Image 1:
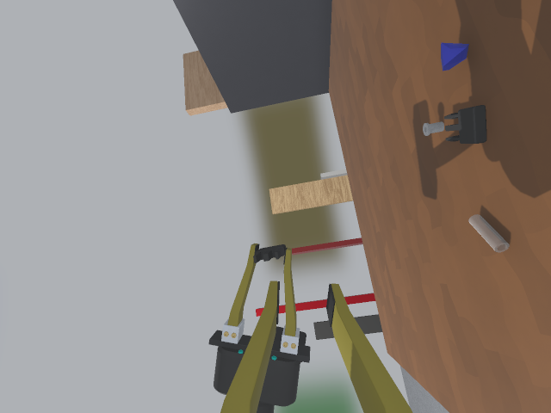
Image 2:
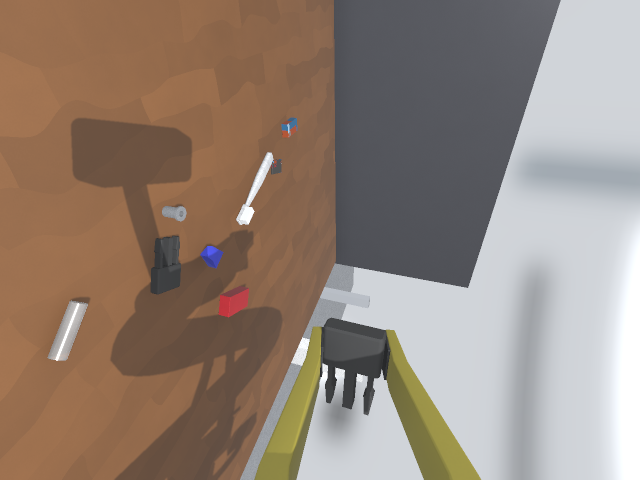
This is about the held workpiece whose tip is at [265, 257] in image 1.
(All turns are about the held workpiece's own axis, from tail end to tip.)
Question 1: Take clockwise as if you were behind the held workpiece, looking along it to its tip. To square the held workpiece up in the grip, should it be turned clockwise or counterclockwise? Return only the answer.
Counterclockwise
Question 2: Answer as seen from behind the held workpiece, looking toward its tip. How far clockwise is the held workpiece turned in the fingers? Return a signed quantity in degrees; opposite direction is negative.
17.7
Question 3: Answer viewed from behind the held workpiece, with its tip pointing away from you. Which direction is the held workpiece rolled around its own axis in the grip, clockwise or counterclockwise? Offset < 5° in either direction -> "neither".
Clockwise
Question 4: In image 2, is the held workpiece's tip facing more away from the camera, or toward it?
Away
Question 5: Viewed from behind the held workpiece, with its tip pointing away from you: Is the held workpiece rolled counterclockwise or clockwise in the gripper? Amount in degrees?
Clockwise, 17.7°
